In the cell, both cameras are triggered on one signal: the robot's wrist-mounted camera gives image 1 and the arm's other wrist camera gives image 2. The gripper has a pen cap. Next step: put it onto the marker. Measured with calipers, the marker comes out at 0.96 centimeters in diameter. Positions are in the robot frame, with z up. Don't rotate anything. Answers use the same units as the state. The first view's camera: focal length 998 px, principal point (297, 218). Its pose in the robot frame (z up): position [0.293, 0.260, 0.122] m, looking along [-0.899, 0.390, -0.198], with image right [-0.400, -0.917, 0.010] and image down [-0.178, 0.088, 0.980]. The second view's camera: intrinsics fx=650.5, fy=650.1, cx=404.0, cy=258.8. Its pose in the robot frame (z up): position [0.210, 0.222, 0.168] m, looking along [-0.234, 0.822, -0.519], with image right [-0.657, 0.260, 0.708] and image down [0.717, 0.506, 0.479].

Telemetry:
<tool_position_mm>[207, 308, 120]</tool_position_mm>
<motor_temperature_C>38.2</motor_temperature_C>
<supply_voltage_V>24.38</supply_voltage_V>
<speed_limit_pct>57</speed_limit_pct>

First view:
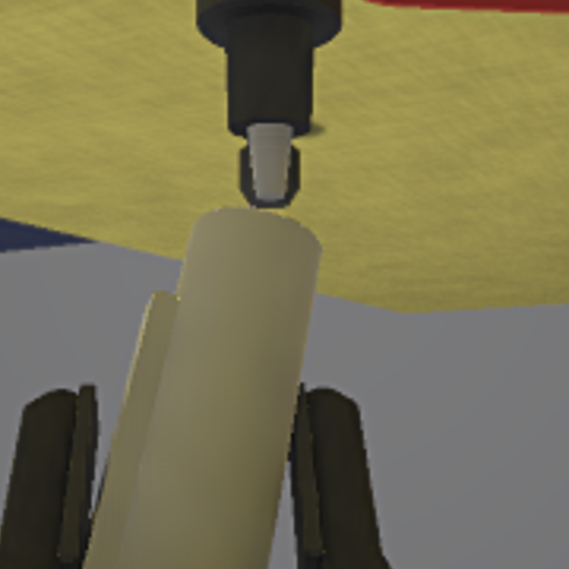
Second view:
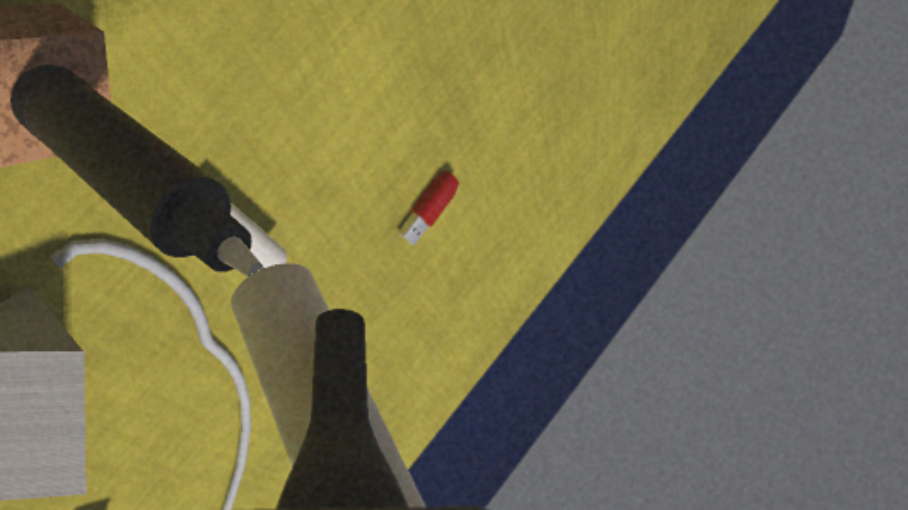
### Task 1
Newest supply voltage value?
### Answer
24.38 V
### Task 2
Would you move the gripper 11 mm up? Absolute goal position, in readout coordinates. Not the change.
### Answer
[207, 308, 131]
